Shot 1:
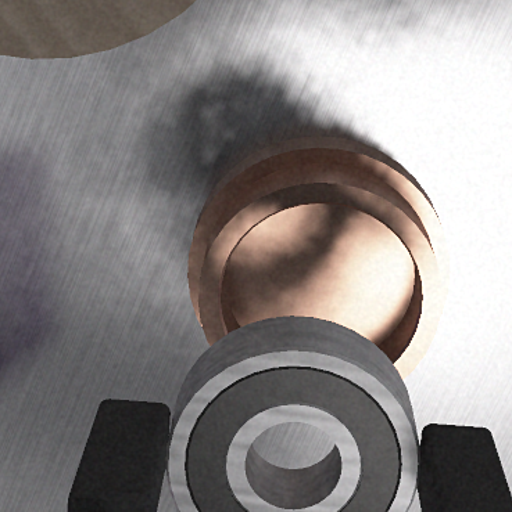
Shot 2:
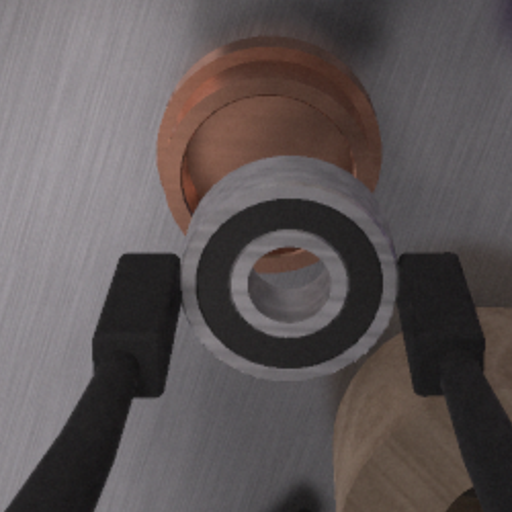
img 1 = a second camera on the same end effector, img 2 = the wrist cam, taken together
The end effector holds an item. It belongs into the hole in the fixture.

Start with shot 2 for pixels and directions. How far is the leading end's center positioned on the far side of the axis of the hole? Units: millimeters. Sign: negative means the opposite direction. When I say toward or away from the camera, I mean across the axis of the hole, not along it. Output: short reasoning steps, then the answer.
Shot 2: leading end at [289, 252], hole at [268, 177]
Shot 1: leading end at [293, 427], hole at [320, 299]
Let g be the gap along the axis, d the offset away from shot 2's camera, and s the offset to the right in shot 2
s ≈ 2.9 mm
In shot 2 it looks 8.4 mm out along the axis: 0.4 g + 0.91 d - 0.02 s = 8.4
In shot 1 it looks 12.5 mm out along the axis: 0.38 g - 0.91 d - 0.15 s = 12.5
Solving: g = 27.4 mm, d = -2.8 mm
Answer: -2.8
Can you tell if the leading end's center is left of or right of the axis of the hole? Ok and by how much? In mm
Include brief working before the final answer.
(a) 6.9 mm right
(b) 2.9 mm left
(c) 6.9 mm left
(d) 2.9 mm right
Leading end at [289, 252], hole at [268, 177]
Gap along the axis ≈ 27.3 mm
Pushed straight in, it lands at [289, 160]
Its miss has a component of 20.8 px right
Scale that way ≈ 7.07 px/mm
Offset = 20.8 / 7.07 = 2.9 mm
Answer: d
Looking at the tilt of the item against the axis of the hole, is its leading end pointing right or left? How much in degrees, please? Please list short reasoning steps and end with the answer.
Leading end at [289, 252]
10 mm back along its center line: [289, 298]
If it were straight, that would be at [289, 298]
The difference has a component of 0.0 px right
At about 9.41 px/mm, that's 0.0 / 9.41 = 0.0 mm
Its tail end leans asin(0.0 / 10) = 0° that way
Answer: 0°
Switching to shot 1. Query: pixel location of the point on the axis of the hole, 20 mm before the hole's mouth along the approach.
[324, 372]
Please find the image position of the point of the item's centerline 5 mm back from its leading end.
[293, 453]
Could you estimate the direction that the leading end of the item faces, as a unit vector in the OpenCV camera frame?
[-0.02, -0.22, 0.97]
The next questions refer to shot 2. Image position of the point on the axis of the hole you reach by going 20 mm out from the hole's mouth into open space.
[264, 244]
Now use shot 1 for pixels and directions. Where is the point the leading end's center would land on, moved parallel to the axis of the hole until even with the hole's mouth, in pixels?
[293, 318]
